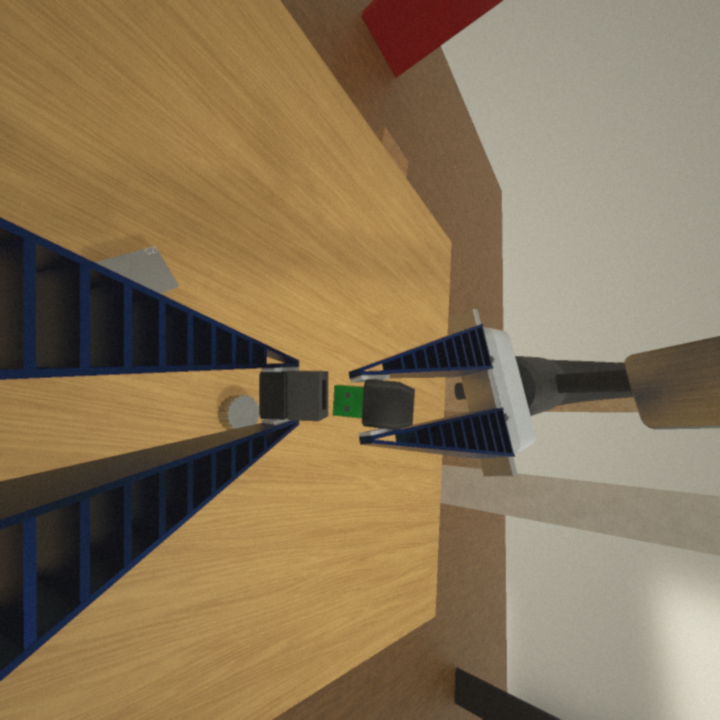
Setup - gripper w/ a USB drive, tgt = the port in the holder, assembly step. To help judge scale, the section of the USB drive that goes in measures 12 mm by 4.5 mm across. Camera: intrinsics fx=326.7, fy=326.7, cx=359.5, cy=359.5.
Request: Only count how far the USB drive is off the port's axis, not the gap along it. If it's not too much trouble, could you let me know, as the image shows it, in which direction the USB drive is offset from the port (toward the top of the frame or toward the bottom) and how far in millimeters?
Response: Toward the bottom of the frame, 1.7 mm

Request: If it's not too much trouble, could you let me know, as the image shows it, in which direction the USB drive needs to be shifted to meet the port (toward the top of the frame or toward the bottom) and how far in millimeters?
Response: Toward the top of the frame, 1.7 mm

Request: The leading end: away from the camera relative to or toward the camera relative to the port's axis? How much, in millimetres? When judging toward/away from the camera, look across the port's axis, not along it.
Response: Toward, 0.9 mm
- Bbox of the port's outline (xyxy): [321, 379, 325, 411]
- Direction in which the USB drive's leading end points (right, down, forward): [-0.97, -0.06, 0.22]

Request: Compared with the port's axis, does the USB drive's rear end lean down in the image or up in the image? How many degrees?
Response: Down, 3 deg

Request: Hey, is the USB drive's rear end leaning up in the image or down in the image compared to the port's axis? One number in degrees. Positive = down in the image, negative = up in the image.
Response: +3

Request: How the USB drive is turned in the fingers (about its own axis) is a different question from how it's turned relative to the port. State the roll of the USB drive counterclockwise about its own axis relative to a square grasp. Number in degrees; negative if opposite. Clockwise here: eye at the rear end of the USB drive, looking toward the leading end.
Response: +9
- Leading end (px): [334, 399]
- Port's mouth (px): [323, 395]
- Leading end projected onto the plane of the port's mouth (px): [322, 399]

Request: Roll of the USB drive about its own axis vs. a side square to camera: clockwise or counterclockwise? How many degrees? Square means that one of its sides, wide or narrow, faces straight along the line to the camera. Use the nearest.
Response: Counterclockwise, 9 deg
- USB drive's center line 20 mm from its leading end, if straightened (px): [385, 401]
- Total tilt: 3 deg
